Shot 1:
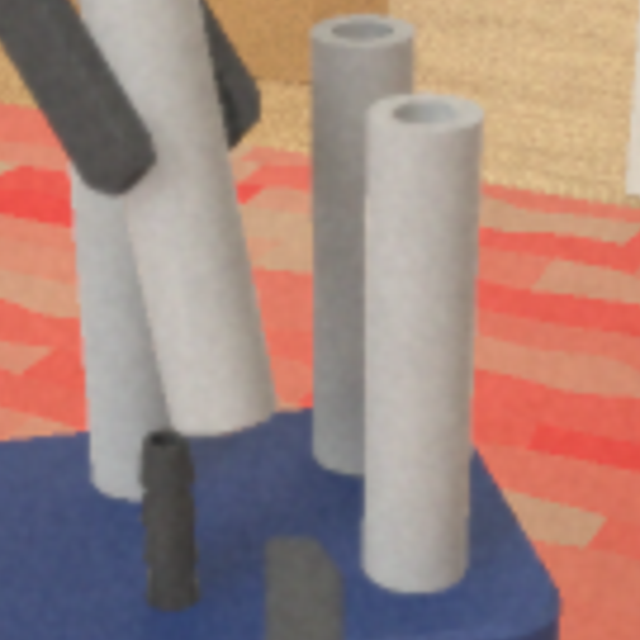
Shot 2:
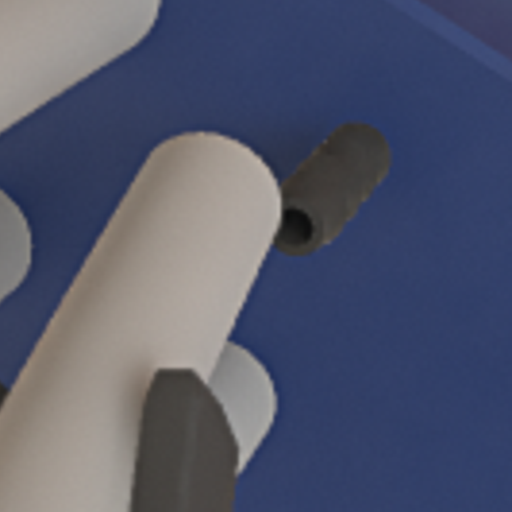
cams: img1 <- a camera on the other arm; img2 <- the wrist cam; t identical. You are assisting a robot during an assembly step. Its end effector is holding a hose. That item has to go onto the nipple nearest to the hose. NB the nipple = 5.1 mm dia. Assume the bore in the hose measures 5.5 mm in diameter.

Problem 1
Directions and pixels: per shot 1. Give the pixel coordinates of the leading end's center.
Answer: (225, 417)

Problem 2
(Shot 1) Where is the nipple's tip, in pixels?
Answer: (165, 440)

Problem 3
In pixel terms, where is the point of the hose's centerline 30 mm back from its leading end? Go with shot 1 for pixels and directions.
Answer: (154, 75)

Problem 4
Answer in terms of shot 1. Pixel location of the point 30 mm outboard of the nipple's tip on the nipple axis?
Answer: (147, 106)

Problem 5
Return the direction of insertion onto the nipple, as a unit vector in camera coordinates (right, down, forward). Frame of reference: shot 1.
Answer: [0.03, 0.84, 0.55]

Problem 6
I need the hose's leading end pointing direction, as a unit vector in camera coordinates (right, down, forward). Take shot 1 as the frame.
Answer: [0.19, 0.89, 0.41]

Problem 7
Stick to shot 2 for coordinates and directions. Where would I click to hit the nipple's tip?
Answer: (294, 227)

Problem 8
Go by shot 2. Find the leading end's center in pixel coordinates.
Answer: (210, 196)

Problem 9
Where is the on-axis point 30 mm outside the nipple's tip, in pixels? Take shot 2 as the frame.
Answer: (127, 422)

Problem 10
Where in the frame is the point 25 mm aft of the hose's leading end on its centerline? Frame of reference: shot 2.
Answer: (85, 440)

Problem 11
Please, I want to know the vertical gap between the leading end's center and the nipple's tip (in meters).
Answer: 0.0011 m

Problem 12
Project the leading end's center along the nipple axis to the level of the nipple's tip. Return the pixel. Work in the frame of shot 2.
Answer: (216, 191)

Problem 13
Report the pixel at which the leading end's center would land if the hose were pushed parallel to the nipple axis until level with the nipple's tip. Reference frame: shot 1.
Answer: (226, 429)

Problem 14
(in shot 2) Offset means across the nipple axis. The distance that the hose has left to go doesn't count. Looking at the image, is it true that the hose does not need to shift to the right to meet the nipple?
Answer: No

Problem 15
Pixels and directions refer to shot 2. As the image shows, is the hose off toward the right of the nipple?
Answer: No

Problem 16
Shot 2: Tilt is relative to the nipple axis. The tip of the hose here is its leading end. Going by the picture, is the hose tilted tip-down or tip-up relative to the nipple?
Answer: tip-up

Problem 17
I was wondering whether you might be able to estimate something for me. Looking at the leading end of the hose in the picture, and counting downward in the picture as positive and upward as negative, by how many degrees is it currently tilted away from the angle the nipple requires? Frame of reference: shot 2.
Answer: -12.8°

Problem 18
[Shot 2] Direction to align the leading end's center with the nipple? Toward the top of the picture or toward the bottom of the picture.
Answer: down

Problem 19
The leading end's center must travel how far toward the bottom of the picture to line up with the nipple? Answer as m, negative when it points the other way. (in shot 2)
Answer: 0.0025
